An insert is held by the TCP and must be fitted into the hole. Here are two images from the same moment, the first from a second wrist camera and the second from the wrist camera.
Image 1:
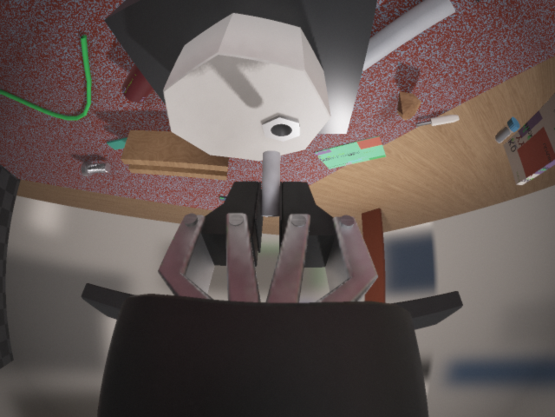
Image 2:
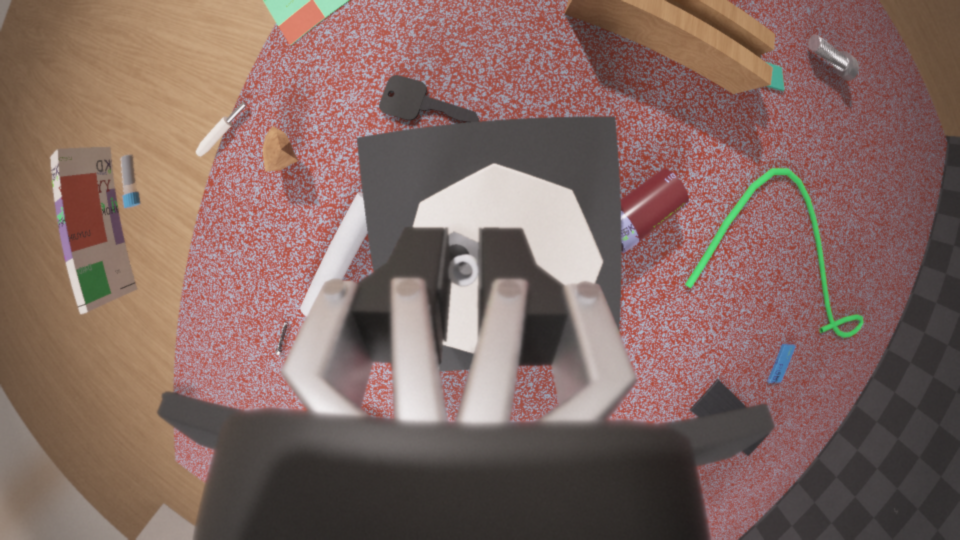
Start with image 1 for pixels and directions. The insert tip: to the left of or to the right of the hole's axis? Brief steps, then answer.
Tip at (271, 153), hole at (281, 130)
Gap along the axis ≈ 11.9 mm
Pushed straight in, it lands at (272, 130)
Its miss has a component of 9.1 px to the left
Scale that way ≈ 2.3 px/mm
Offset = 9.1 / 2.3 = 4.0 mm
Answer: Left
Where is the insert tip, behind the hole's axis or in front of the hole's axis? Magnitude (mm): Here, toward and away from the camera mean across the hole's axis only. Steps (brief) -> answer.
Image 1: tip at (271, 153), hole at (281, 130)
Image 2: tip at (466, 266), hole at (456, 257)
Let g be the gap along the axis, d the offset away from image 1's camera, and s the offset to the right in image 1
s ≈ -3.9 mm
In image 1 it looks 9.6 mm out along the axis: 0.81 g + 0.59 d + 0.01 s = 9.6
In image 2 it looks 1.8 mm out along the axis: 0.23 g - 0.94 d + 0.25 s = 1.8
Solving: g = 11.9 mm, d = 0.0 mm
Answer: 0.0 mm
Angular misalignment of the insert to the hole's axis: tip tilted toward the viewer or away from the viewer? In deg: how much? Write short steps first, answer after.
Tip at (271, 153)
20 mm back along its center line: (270, 201)
If it were straight, that would be at (270, 199)
The difference has a component of 3.2 px away from the viewer
At about 0.8 px/mm, that's 3.2 / 0.8 = 4.0 mm
Its tail end leans asin(4.0 / 20) = 12° that way, so its tip points toward the viewer
Answer: Toward, 12 degrees
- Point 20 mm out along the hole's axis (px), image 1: (281, 171)
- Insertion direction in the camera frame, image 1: [0.01, -0.96, 0.28]
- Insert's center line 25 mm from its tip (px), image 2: (463, 271)
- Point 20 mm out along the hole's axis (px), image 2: (451, 273)
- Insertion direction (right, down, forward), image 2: [0.00, -0.25, 0.97]
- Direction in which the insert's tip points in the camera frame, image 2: [0.00, -0.05, 1.00]
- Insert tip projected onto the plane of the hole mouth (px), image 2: (467, 258)
